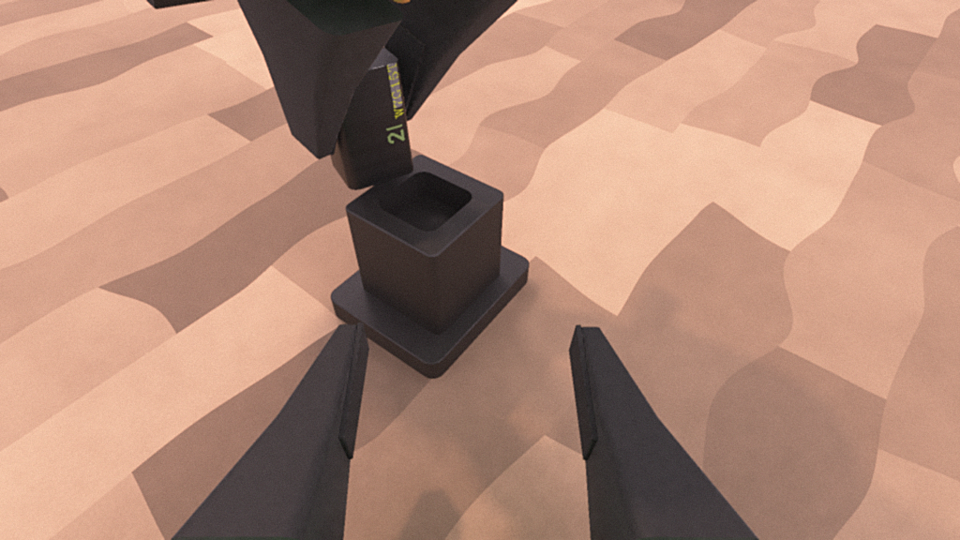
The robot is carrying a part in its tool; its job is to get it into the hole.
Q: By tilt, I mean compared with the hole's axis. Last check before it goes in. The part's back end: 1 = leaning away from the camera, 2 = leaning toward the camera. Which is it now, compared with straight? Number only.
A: 1

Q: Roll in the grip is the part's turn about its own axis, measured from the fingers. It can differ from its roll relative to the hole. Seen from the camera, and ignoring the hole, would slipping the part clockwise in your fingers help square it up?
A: No

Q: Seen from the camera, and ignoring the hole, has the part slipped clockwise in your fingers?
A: Yes

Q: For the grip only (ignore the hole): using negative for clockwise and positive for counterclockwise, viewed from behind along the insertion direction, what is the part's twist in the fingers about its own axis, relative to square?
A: -24°

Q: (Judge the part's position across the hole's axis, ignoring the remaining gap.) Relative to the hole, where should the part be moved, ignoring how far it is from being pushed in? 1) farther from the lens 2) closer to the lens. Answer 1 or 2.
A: 2

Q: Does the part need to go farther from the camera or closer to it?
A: Closer to the camera, by 12.0 mm.

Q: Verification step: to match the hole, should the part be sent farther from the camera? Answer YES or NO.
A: NO

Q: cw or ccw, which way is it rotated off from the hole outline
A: cw

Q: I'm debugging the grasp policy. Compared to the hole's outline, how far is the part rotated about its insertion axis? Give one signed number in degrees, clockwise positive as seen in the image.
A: 24°

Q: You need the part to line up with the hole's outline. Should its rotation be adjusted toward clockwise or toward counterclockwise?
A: It should be adjusted toward counterclockwise.

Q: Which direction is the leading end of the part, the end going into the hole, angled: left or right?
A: right

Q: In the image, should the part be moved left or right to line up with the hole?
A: Right

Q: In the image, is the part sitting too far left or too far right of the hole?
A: Left

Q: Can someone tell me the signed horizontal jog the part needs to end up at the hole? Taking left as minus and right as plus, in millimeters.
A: +13.1 mm
